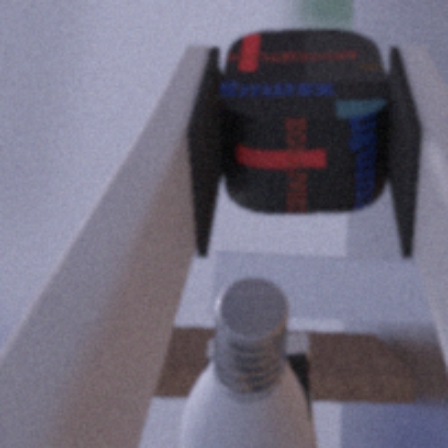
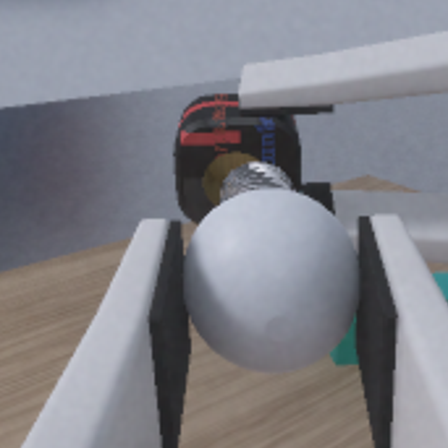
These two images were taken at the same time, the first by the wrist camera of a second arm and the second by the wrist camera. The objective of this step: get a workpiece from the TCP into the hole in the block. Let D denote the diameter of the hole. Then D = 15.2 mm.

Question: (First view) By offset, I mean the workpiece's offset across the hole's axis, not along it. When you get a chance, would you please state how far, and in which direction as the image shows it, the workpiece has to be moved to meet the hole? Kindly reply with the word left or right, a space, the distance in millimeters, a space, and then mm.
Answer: right 11.5 mm
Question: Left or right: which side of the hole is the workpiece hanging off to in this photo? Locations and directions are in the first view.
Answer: left
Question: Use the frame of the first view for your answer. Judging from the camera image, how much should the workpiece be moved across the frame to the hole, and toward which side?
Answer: 11.5 mm toward the right
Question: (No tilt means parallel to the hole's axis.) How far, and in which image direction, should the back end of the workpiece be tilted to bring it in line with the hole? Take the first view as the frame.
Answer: 4° to the right
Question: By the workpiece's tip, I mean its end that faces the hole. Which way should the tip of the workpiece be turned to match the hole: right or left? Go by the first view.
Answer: Left
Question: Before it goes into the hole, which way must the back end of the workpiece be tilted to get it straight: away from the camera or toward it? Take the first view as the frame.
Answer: The back end must be tilted 3° away from the camera.
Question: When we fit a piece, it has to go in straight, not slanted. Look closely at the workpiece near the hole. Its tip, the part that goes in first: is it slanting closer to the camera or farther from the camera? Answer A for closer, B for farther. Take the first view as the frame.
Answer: B
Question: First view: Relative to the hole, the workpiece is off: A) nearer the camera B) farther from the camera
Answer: A
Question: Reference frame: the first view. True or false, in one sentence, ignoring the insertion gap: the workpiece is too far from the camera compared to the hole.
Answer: False, it is not too far from the camera.
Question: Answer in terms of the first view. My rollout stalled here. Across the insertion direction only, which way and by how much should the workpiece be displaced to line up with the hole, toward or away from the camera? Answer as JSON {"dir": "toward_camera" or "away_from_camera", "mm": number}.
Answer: {"dir": "away_from_camera", "mm": 4.1}
